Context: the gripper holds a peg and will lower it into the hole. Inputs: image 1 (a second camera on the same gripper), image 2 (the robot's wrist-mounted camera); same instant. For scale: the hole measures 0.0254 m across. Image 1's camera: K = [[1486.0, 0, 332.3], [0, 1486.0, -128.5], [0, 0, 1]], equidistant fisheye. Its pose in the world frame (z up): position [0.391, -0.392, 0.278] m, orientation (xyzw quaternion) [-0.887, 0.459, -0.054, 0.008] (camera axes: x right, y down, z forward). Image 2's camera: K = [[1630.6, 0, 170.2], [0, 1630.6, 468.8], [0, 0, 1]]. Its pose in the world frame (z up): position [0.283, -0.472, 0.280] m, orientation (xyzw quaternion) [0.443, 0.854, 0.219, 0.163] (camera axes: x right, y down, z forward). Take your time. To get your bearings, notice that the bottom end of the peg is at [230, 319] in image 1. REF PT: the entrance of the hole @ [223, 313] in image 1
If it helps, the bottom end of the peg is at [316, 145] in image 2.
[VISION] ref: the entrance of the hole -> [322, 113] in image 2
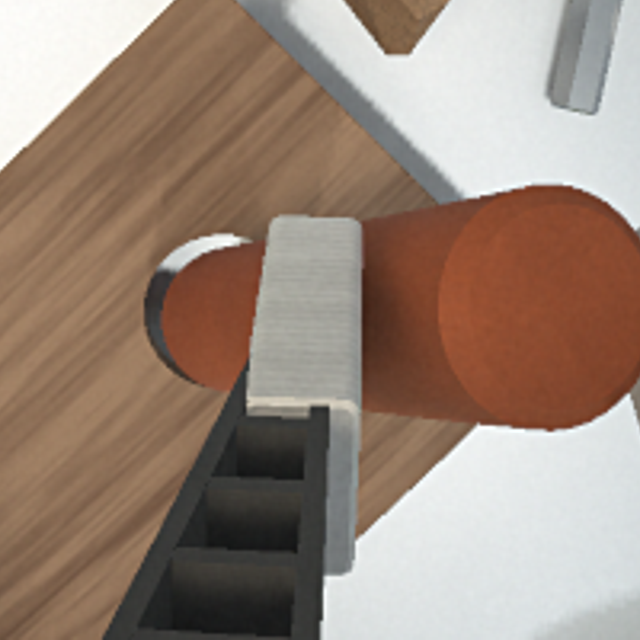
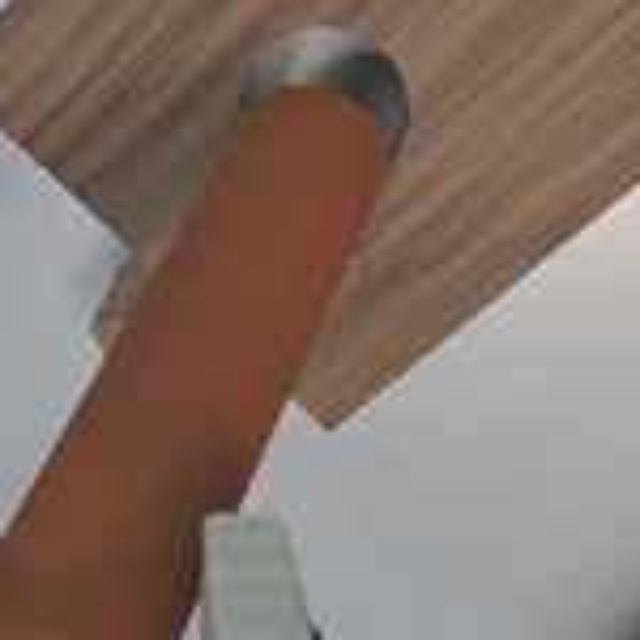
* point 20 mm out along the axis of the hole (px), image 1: [225, 344]
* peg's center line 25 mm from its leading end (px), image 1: [281, 318]
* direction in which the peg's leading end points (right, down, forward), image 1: [-0.34, 0.29, 0.89]
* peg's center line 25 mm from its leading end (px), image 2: [263, 248]
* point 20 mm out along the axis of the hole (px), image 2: [321, 162]
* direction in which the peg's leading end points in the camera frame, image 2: [0.34, -0.67, 0.66]
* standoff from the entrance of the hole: 10.0 mm
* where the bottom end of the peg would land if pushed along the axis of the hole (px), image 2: [316, 122]
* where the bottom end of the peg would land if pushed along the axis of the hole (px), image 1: [228, 304]
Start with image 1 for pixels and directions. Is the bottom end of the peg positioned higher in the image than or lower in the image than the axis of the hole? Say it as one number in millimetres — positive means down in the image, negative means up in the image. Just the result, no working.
-1.4
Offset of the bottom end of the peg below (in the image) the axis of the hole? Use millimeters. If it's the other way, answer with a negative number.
-1.4
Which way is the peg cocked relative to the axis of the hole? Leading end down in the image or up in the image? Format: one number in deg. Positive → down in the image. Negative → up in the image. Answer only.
13.2
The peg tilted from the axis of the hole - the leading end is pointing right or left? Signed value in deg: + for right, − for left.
-15.1
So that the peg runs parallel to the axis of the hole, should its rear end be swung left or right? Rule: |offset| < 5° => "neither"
left
